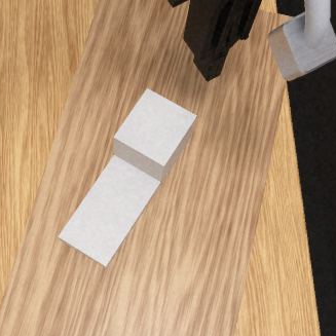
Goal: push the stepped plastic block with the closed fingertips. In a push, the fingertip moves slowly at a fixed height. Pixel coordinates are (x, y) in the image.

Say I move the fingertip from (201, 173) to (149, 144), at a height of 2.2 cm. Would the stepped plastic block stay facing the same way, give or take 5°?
No
